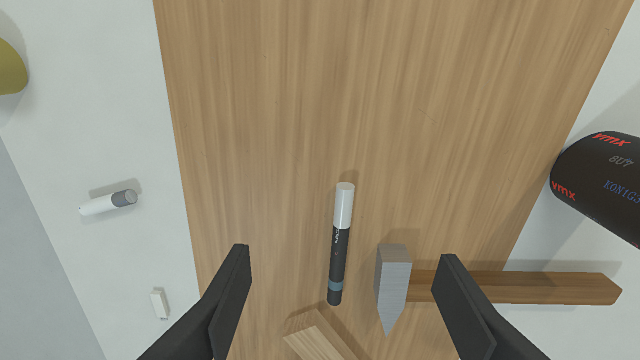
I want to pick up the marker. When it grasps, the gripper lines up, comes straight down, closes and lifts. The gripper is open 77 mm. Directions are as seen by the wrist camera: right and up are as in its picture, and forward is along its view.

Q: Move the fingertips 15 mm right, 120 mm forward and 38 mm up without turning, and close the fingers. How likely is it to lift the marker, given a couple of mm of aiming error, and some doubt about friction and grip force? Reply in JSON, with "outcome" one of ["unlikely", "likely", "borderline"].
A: {"outcome": "borderline"}

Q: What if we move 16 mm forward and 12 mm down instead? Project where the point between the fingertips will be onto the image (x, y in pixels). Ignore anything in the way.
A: [339, 282]

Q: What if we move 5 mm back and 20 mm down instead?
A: [343, 321]

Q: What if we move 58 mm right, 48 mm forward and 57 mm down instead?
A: [432, 337]

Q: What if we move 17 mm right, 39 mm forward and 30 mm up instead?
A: [366, 192]
